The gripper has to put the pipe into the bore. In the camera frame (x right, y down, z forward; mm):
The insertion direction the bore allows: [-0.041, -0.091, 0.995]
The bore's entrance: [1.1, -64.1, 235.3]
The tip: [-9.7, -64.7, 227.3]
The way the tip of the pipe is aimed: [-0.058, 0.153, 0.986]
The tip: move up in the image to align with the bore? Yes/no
No

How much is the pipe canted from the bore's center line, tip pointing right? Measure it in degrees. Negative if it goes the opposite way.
-1

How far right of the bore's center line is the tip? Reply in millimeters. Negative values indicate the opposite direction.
-11

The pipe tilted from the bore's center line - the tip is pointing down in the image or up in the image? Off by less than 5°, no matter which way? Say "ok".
Down
